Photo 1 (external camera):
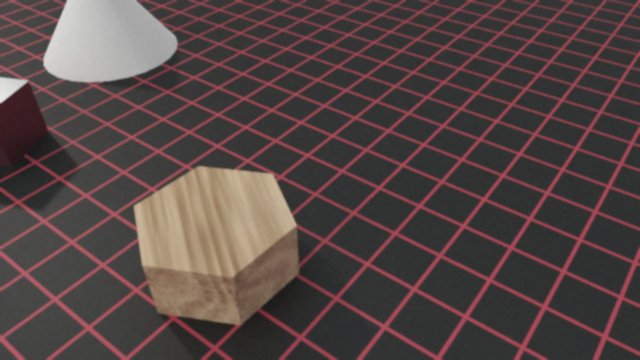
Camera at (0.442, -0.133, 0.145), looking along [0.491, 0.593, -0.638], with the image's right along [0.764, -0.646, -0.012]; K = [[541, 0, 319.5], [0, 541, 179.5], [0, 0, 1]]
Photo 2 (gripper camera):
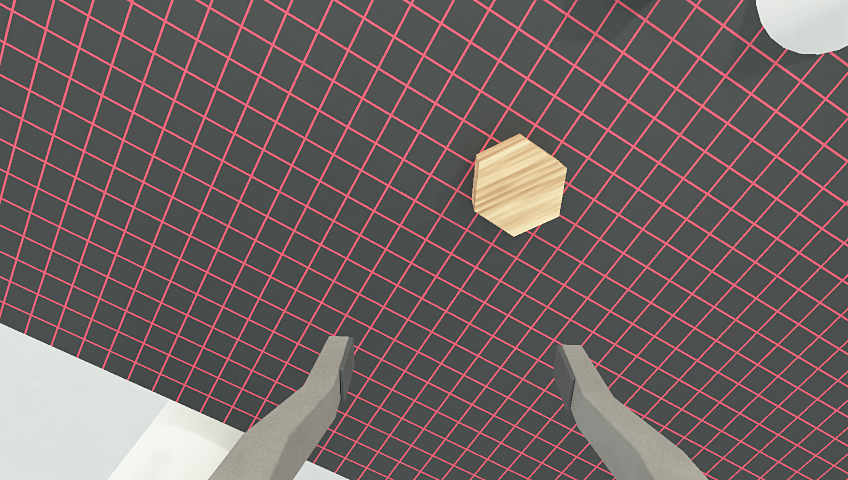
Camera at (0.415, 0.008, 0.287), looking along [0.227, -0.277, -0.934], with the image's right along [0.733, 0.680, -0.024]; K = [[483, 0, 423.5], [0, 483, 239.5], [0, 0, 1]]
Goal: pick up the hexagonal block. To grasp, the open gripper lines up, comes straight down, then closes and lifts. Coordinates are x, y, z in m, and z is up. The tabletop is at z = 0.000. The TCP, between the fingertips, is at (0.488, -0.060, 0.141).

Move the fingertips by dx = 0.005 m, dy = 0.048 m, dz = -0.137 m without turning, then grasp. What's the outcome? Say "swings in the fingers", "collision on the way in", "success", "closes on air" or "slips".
success

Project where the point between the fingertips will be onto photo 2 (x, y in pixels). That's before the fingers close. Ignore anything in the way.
(509, 177)

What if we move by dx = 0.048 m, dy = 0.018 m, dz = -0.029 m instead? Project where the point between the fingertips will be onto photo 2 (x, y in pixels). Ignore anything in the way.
(562, 356)

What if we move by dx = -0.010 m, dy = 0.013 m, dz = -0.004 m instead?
(459, 310)
